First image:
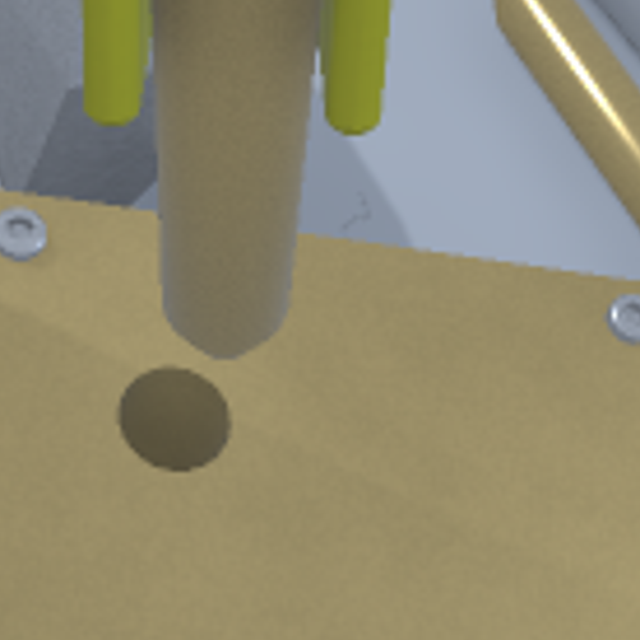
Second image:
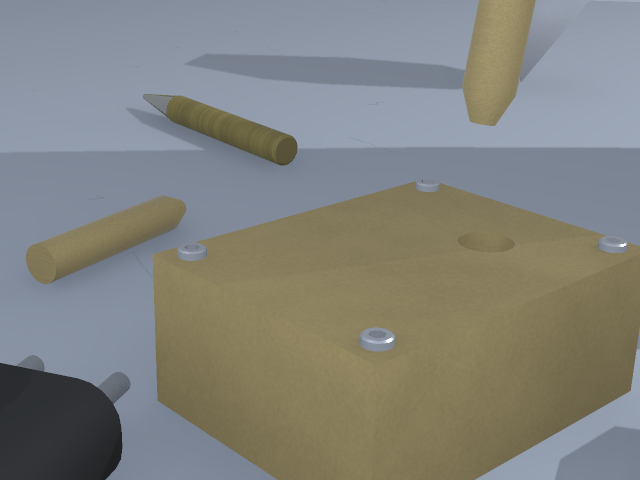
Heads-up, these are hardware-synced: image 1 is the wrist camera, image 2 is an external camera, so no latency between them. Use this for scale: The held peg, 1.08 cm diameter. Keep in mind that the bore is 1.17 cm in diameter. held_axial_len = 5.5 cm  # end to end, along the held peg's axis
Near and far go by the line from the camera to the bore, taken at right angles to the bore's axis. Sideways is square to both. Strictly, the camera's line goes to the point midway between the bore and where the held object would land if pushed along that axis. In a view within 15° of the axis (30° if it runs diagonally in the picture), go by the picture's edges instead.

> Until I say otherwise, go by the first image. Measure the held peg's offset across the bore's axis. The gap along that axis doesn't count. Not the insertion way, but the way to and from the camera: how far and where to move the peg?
3.1 mm farther from the camera
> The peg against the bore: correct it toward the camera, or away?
away
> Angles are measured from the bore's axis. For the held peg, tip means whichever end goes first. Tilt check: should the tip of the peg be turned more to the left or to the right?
left
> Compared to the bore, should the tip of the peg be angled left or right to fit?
Left.
